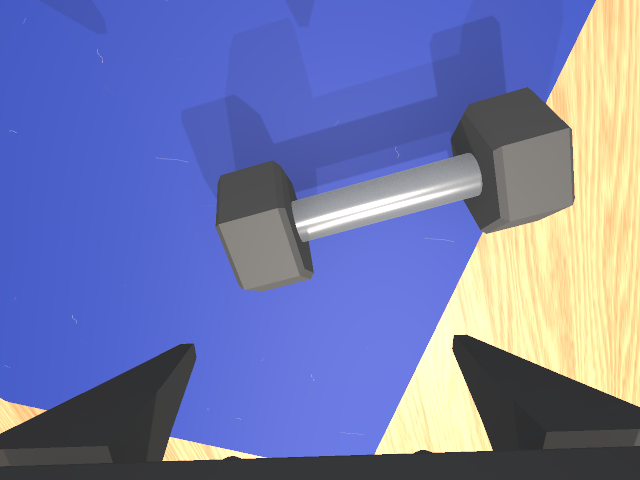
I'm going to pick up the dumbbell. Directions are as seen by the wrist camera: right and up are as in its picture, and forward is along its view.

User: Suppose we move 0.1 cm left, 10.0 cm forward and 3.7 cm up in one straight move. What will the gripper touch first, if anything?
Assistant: The dumbbell

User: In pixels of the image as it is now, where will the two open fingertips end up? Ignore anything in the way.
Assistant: (249, 237) and (391, 233)

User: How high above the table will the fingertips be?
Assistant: 2.6 cm

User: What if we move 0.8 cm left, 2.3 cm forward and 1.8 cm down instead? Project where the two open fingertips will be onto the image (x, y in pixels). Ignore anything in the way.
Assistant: (195, 378) and (412, 371)

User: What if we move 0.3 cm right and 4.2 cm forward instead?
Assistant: (234, 322) and (426, 316)
